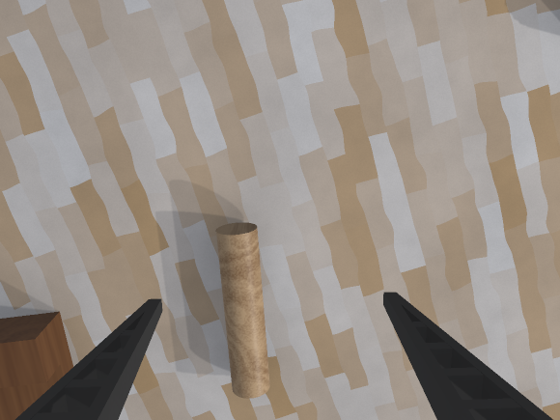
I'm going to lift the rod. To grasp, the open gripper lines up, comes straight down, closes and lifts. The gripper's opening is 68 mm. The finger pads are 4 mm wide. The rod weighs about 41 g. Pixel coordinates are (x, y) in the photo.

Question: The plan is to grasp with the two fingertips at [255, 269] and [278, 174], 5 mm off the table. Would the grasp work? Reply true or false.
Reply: false
